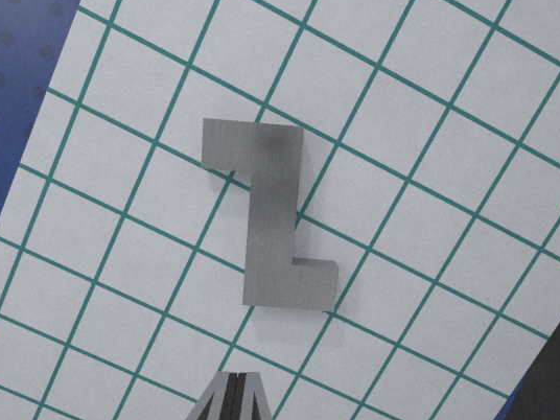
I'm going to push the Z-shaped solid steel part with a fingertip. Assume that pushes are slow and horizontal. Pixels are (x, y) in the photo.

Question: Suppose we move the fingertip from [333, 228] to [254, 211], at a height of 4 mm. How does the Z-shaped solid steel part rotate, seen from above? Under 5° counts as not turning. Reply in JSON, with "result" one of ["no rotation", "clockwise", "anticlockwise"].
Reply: {"result": "no rotation"}
